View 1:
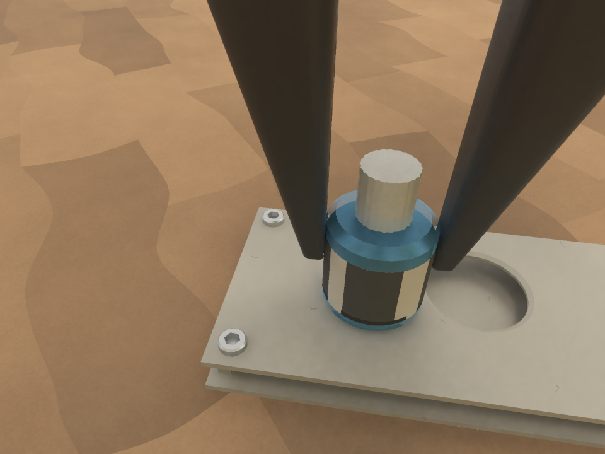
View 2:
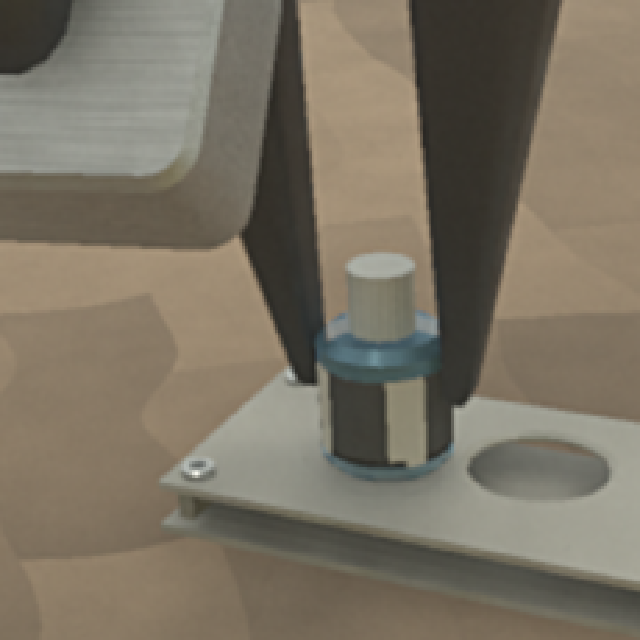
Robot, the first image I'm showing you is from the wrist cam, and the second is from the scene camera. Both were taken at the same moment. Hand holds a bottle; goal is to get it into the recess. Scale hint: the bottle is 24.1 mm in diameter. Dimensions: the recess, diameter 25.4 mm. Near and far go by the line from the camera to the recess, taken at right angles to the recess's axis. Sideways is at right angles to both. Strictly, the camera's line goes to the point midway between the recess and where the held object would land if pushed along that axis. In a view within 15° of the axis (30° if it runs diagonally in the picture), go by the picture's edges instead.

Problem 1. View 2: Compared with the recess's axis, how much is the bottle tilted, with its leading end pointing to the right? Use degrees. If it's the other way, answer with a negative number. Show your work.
Leading end at (388, 455)
30 mm back along its center line: (381, 305)
If it were straight, that would be at (383, 303)
The difference has a component of 1.8 px to the left
At about 5.65 px/mm, that's 1.8 / 5.65 = 0.3 mm
Its tail end leans asin(0.3 / 30) = 1° that way, so its leading end points to the right
=> +1
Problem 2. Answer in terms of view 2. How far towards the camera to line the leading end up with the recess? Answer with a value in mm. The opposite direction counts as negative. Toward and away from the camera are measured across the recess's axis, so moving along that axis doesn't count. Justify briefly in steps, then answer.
View 2: leading end at (388, 455), recess at (538, 464)
View 1: leading end at (371, 295), recess at (475, 287)
Let g be the gap along the axis, d the offset away from view 2's camera, and s the offset to the right in view 2
s ≈ -26.9 mm
In view 2 it looks 0.7 mm out along the axis: 0.89 g + 0.45 d + 0.02 s = 0.7
In view 1 it looks -21.9 mm across the axis (right is positive): -0.64 d + 0.77 s = -21.9
Solving: g = 0.5 mm, d = 1.9 mm
=> +1.9
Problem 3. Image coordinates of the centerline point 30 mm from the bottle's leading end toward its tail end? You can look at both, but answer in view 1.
(386, 196)
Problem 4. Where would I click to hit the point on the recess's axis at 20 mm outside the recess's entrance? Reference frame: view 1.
(497, 225)
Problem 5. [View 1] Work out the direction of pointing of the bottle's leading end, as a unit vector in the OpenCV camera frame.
[-0.02, 0.77, 0.64]
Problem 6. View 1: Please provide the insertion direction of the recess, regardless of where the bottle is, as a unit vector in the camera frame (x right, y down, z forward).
[-0.02, 0.78, 0.63]
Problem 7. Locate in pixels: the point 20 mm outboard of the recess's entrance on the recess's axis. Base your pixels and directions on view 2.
(538, 362)
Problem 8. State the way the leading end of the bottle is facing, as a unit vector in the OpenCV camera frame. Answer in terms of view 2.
[0.09, 0.94, 0.33]
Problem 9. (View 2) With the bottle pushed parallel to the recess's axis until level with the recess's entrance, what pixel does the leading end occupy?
(388, 457)
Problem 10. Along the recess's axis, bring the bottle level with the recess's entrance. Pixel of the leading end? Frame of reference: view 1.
(370, 296)
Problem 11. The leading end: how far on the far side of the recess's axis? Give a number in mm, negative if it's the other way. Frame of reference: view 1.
-12.9
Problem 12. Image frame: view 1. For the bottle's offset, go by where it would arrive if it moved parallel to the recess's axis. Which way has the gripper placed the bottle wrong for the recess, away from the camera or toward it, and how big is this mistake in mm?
Toward the camera, 12.9 mm.
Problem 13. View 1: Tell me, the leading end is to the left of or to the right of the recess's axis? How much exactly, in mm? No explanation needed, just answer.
Left, 23.7 mm
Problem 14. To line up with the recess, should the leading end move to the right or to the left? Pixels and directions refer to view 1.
Right
